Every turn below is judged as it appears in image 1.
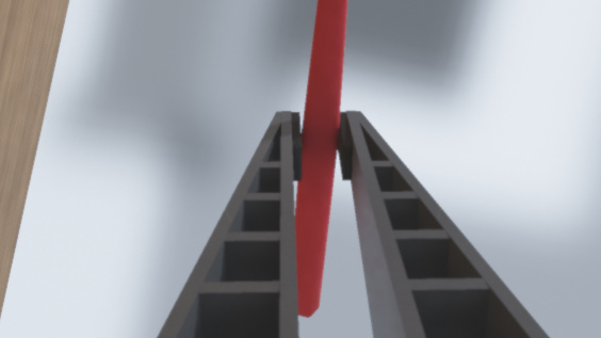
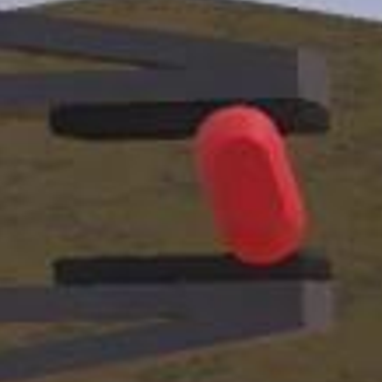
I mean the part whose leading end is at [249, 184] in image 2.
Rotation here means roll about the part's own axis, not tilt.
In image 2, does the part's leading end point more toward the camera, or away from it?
Toward
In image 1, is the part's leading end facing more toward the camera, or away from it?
Away
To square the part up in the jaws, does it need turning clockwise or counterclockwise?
Counterclockwise
